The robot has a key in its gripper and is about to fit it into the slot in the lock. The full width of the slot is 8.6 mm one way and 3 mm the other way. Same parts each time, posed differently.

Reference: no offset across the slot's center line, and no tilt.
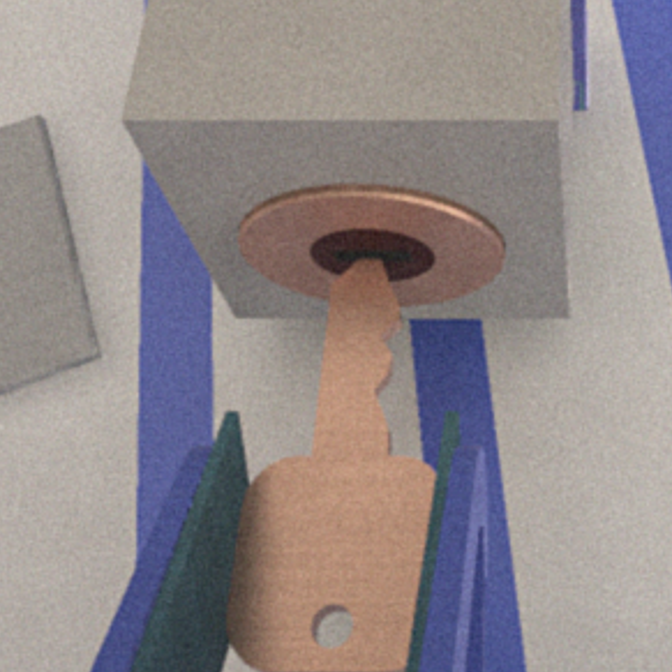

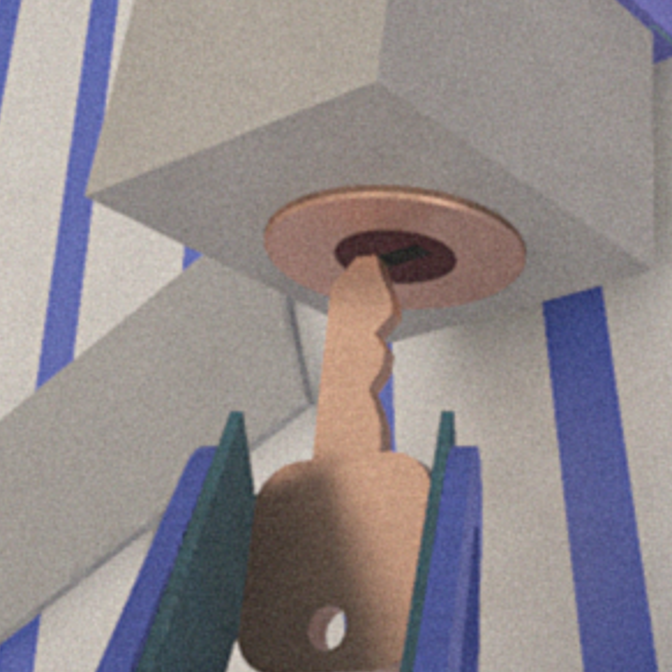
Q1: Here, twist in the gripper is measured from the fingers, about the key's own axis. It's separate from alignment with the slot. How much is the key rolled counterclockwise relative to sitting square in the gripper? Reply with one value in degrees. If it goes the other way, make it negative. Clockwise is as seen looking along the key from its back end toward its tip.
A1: 19.4
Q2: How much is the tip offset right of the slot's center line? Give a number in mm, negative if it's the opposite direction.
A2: -2.7
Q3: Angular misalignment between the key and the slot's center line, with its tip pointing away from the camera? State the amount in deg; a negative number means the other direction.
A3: -2.9
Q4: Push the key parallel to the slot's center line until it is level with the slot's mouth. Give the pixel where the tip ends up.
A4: [373, 242]

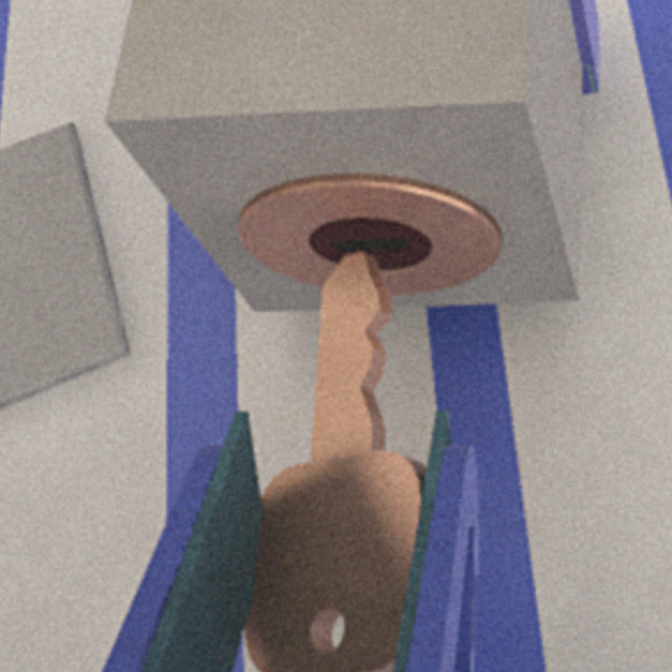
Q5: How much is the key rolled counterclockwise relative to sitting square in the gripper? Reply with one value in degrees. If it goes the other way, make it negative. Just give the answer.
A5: 27.5
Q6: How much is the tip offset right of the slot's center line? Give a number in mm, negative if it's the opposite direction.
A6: -1.0
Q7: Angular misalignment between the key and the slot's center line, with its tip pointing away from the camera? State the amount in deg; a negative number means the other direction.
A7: -3.9
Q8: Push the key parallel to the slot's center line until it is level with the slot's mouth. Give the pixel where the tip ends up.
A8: [363, 231]

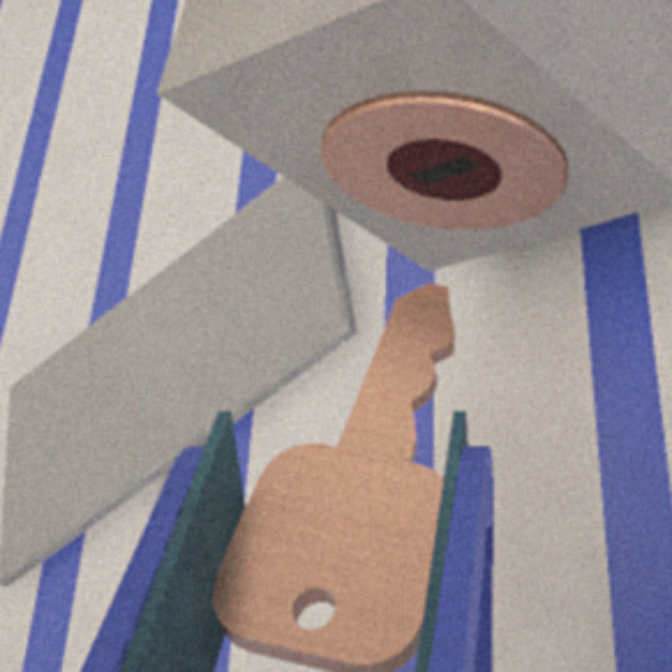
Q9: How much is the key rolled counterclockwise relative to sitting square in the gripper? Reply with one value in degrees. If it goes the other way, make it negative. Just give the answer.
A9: -1.3
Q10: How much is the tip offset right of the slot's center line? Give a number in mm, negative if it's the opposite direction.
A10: 1.4
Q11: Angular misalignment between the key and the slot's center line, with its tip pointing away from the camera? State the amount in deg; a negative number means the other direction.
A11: 7.2
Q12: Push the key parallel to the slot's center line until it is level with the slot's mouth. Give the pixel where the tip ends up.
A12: [455, 176]

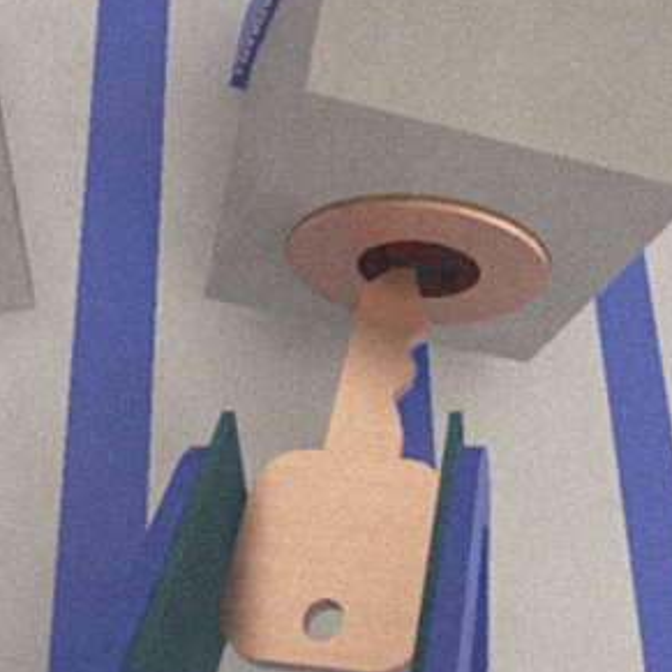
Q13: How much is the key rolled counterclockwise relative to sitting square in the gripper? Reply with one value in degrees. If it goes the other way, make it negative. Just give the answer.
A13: -0.2
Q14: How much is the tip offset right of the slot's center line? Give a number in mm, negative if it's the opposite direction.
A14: -1.5
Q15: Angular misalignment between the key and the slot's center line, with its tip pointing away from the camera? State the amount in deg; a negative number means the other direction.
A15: 1.4
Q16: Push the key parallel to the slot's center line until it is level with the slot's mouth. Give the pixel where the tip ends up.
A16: [405, 271]

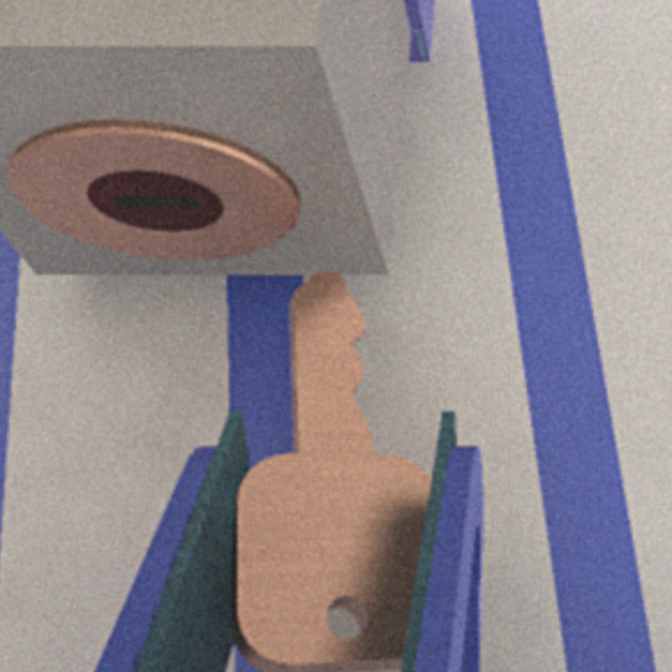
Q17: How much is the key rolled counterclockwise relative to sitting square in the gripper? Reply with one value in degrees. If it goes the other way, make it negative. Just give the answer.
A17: -22.4
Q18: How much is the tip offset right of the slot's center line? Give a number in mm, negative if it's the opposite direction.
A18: 19.1
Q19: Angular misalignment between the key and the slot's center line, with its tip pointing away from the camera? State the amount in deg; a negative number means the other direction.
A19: 8.5
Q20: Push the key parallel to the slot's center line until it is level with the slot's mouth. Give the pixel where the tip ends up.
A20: [328, 258]

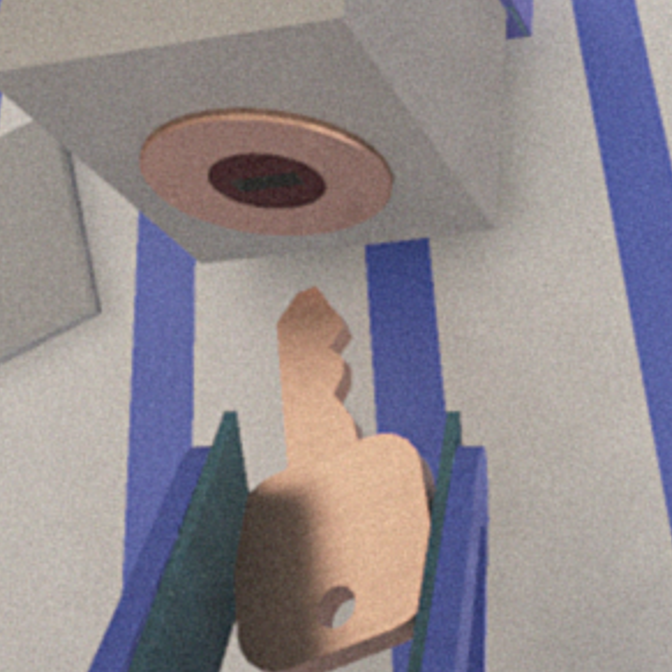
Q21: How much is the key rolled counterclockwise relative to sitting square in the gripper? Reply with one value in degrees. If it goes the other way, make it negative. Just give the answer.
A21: 17.9
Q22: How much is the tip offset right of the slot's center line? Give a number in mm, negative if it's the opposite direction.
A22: 6.8
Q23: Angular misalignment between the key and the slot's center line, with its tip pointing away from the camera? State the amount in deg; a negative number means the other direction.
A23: 16.2
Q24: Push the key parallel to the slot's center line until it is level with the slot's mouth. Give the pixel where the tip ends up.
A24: [325, 185]

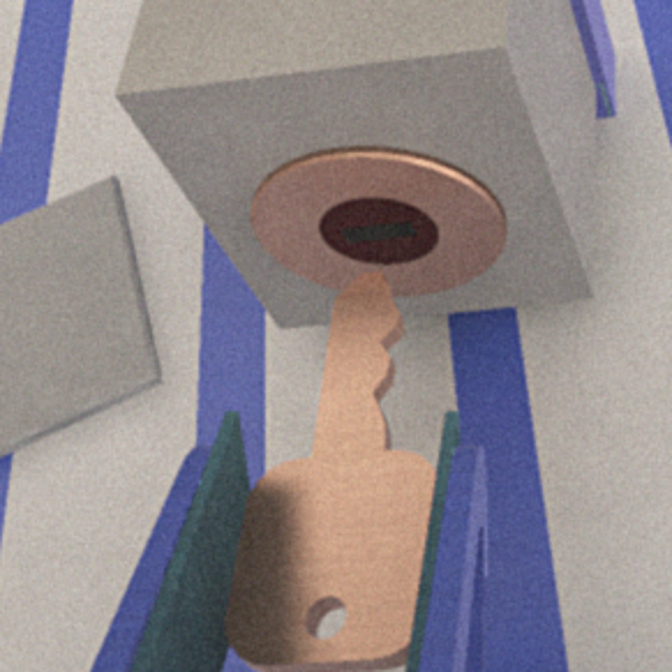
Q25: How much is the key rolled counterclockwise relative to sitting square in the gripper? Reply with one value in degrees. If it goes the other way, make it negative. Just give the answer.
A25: 10.3
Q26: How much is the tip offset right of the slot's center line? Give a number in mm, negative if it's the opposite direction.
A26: 0.1
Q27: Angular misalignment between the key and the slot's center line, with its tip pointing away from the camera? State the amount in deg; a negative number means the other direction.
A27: 0.1
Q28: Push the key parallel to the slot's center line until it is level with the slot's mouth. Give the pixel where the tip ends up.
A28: [380, 231]
